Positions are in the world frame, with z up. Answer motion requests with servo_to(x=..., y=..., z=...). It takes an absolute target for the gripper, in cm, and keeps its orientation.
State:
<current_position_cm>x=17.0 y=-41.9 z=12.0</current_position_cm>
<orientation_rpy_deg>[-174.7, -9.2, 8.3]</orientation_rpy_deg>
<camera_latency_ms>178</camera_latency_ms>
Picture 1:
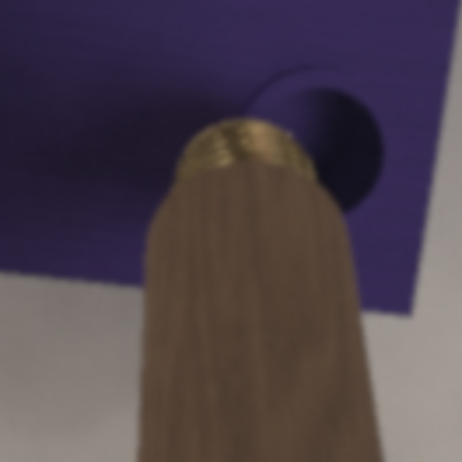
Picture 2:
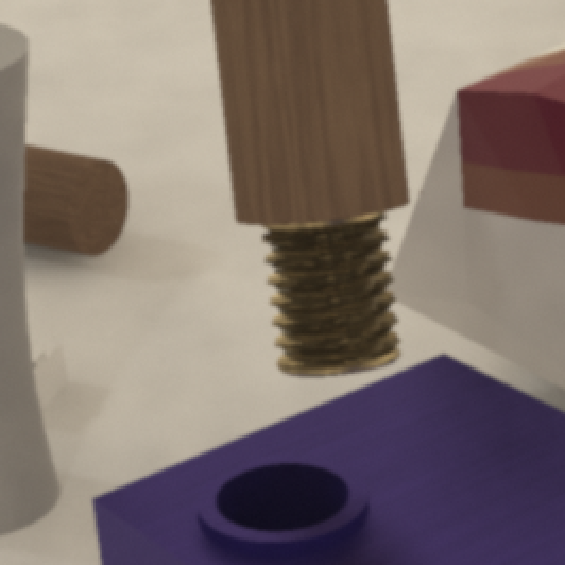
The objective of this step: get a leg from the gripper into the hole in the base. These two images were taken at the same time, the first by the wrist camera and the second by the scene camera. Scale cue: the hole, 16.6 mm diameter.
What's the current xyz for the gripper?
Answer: x=17.0 y=-41.9 z=12.0

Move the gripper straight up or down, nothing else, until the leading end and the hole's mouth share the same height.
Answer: servo_to(x=17.0, y=-41.9, z=10.7)

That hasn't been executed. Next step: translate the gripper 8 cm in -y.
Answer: servo_to(x=17.0, y=-49.9, z=12.0)
